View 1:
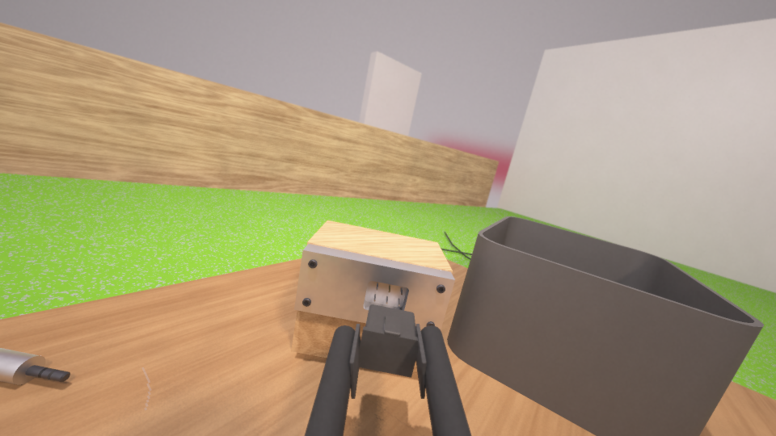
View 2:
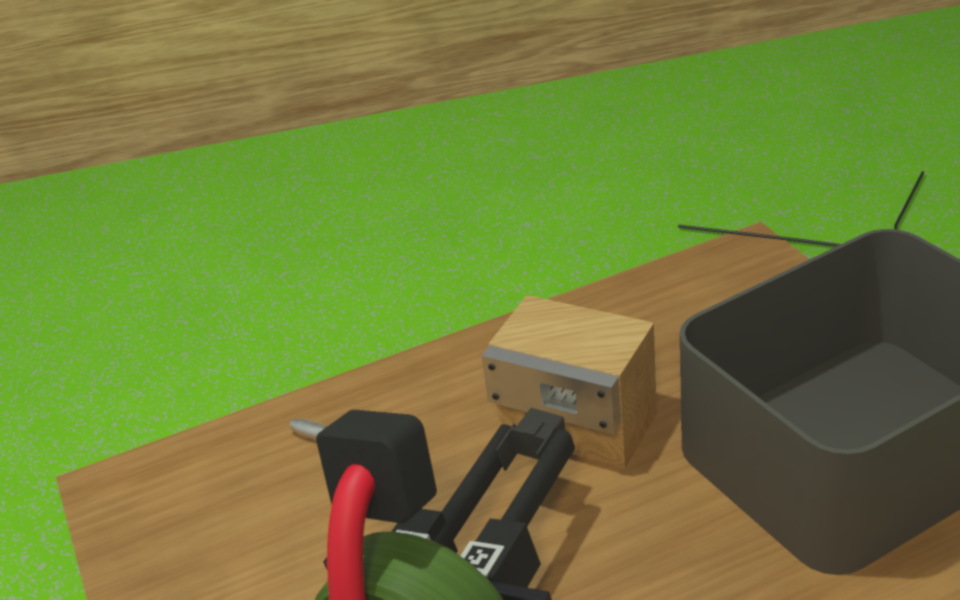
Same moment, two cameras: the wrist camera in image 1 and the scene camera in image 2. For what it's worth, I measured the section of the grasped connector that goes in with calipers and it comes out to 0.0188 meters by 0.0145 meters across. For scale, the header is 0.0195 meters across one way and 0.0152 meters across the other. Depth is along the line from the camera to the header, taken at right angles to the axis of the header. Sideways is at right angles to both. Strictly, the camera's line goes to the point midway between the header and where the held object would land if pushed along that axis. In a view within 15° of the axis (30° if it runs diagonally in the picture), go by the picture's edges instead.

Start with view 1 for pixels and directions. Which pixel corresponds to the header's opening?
(385, 298)

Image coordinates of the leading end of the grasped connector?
(389, 323)

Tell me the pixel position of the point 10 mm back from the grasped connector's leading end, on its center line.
(388, 338)

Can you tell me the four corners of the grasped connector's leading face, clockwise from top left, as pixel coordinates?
(370, 303), (415, 312), (407, 342), (363, 334)

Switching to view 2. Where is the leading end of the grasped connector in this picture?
(548, 422)

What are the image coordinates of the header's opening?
(558, 398)

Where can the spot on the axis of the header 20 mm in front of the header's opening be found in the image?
(541, 423)

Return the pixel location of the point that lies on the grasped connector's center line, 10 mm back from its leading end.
(538, 435)

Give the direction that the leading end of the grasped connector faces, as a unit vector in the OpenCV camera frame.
[0.49, -0.54, 0.69]

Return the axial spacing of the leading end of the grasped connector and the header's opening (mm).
16.3 mm

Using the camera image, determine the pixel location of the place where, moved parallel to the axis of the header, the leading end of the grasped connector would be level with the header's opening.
(562, 402)

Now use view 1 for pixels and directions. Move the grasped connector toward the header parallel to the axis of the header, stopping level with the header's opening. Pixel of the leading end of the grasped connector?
(389, 302)

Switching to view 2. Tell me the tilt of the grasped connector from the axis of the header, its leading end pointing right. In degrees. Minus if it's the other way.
1.9

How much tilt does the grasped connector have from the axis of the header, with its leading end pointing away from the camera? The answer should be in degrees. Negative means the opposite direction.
0.1

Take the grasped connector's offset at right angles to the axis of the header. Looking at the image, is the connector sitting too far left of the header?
No

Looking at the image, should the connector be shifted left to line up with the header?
Yes

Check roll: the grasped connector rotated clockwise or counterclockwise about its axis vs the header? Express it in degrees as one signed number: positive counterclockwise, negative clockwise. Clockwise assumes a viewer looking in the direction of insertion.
0.4

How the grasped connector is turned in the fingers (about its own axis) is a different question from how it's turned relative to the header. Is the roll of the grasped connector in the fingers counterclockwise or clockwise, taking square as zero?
clockwise
